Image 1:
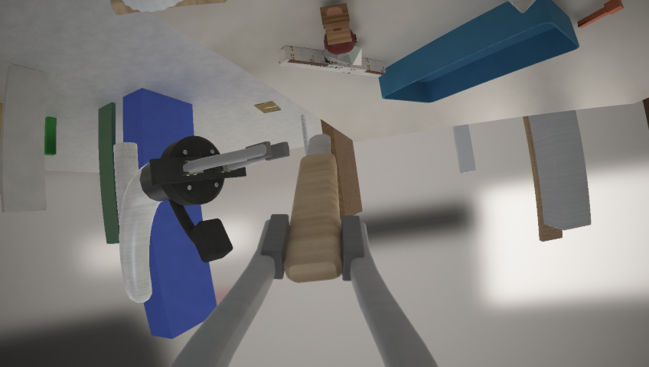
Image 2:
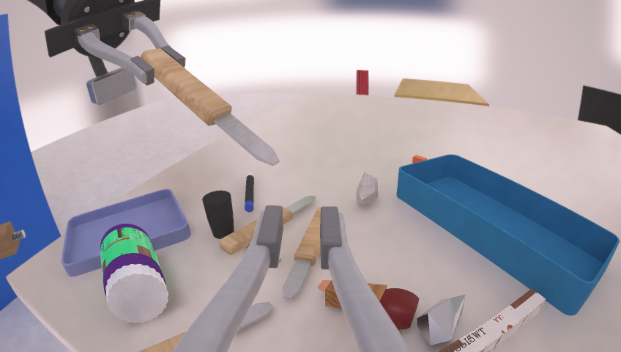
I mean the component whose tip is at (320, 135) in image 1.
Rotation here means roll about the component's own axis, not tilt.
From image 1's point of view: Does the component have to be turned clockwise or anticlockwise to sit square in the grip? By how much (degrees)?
clockwise, 10°

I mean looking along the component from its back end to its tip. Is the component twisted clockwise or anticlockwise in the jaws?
anticlockwise

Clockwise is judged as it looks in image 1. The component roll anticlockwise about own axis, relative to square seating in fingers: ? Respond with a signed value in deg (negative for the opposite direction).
+10

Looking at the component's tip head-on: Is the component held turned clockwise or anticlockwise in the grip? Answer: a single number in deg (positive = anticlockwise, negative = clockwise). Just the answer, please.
-10

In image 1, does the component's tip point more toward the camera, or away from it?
away
